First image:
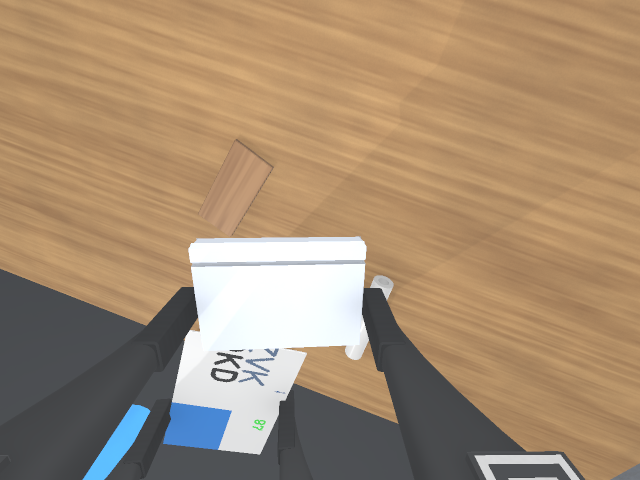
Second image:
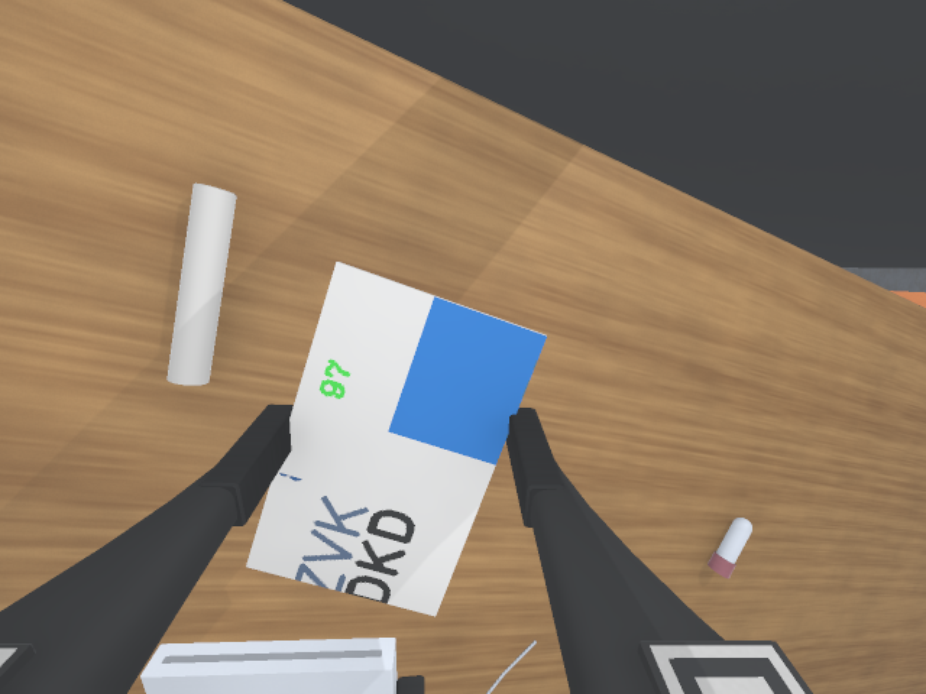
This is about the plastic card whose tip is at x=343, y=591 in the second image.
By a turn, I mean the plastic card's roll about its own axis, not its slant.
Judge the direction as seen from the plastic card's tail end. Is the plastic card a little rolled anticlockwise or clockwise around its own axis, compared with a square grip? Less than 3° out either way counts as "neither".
neither

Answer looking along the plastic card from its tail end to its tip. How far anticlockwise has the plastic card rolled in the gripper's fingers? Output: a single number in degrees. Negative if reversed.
1

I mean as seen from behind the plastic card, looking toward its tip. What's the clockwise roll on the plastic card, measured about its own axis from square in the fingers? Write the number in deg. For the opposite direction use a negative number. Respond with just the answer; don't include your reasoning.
-1
